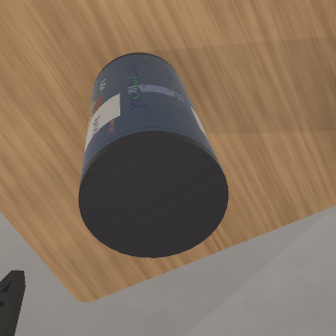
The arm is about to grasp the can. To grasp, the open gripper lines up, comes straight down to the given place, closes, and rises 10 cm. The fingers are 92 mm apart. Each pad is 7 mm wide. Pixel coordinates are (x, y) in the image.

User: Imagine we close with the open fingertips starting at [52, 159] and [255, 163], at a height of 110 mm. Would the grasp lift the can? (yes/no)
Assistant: yes
